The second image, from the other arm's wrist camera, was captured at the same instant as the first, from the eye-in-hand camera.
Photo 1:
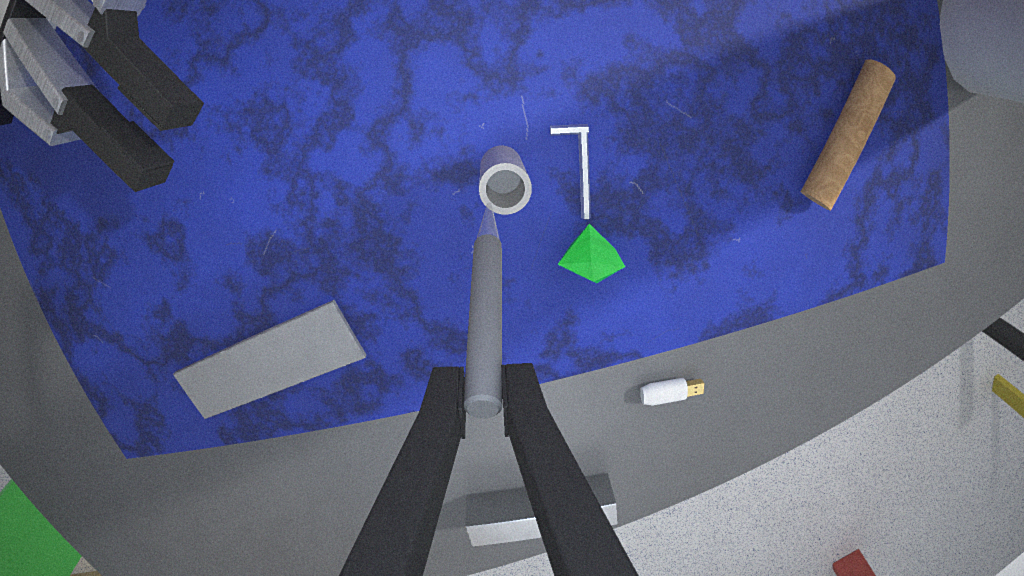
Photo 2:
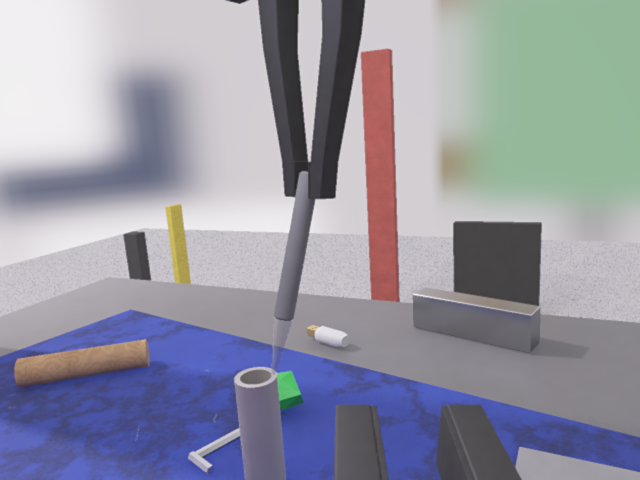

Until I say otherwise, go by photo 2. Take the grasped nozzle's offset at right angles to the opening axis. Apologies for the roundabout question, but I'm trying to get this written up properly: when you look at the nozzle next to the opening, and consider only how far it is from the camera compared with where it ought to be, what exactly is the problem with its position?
It's too close to the camera

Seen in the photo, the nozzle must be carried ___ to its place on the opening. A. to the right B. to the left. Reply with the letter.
B

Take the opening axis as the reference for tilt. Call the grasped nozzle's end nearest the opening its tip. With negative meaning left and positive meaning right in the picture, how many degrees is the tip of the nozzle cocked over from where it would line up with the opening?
-15°

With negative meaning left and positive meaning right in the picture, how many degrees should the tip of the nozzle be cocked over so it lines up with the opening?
15°

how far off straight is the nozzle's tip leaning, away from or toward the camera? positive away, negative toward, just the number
-8°
